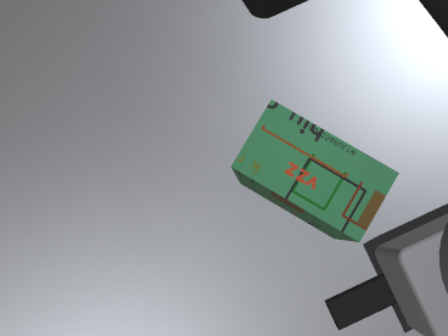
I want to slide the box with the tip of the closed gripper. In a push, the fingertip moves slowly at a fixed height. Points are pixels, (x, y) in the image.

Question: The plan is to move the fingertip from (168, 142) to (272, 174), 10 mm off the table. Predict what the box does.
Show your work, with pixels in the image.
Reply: In the image, it goes mostly right.
The center of mass is at (307, 179). Projected to the push's height, it's at (303, 184).
The push's line passes through the center of mass.
Pushing right, through the center of mass, slides it with almost no turn.
Answer: It slides along with almost no turn.
